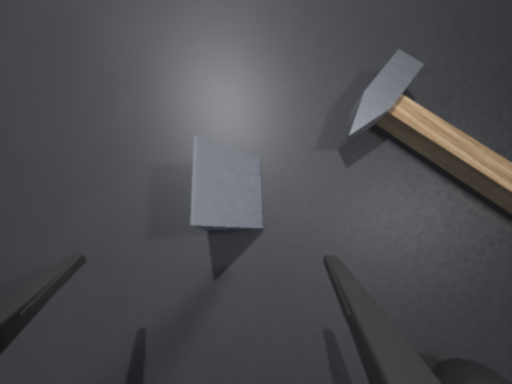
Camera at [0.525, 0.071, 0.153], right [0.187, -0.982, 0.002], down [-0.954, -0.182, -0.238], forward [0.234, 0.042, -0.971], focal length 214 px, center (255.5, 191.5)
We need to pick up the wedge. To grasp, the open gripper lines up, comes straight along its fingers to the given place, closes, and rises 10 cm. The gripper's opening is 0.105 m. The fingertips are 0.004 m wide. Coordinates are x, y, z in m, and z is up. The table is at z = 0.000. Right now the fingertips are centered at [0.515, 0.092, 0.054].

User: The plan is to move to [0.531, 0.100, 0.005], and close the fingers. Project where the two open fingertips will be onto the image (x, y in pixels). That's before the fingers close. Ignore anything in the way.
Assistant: [138, 227] and [292, 227]

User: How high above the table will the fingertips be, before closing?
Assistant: 0.005 m

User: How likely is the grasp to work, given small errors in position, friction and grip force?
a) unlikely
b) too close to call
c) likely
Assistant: a
